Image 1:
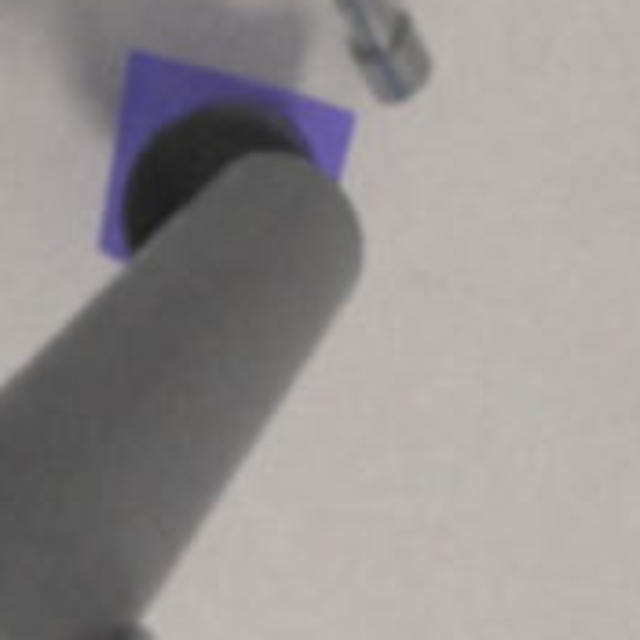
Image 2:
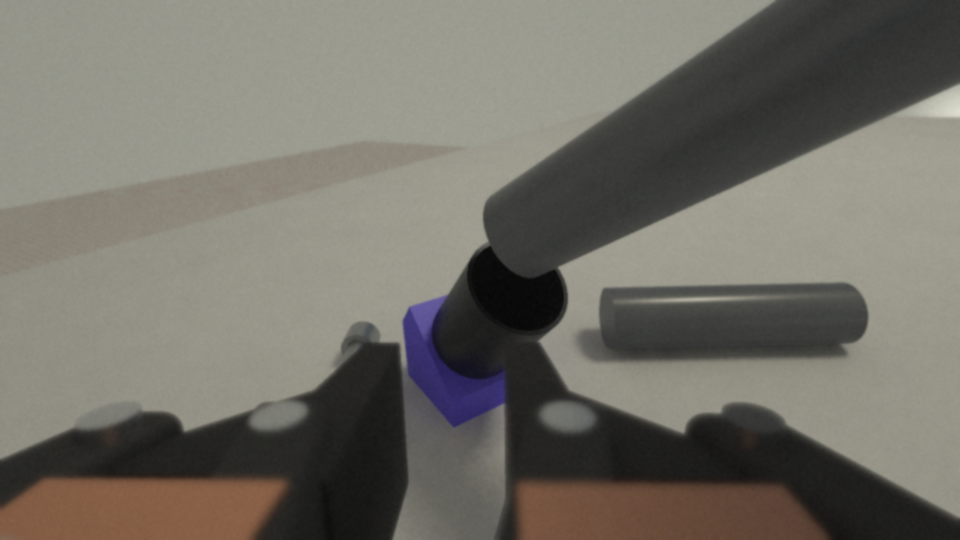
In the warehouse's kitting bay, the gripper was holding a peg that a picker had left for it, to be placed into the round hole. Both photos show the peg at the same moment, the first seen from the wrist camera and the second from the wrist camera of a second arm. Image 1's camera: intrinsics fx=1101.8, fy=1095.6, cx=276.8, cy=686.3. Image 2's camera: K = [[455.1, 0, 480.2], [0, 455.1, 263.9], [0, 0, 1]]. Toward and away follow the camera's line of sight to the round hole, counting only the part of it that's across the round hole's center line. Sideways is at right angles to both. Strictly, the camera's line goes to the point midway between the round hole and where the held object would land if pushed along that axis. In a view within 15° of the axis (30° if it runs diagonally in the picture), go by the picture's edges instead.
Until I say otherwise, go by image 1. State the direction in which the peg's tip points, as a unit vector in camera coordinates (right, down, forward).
[0.31, -0.66, 0.68]

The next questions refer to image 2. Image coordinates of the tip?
(518, 233)

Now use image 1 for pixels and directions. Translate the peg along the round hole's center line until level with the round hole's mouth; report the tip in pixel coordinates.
(282, 231)

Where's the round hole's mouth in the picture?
(221, 223)

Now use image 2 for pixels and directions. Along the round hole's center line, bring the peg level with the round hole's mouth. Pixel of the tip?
(500, 257)

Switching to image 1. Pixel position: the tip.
(279, 244)

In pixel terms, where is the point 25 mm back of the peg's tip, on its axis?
(228, 307)

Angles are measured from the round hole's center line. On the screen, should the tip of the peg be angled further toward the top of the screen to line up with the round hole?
No

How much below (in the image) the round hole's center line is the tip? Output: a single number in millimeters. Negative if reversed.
1.4

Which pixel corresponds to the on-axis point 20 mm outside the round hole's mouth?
(211, 240)

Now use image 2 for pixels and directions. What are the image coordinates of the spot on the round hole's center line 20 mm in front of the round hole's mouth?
(546, 252)

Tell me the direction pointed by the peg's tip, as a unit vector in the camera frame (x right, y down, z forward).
[-0.65, 0.35, 0.67]

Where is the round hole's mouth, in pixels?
(519, 284)

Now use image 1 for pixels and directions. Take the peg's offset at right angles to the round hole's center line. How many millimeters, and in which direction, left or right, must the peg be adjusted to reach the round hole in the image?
11.0 mm, left
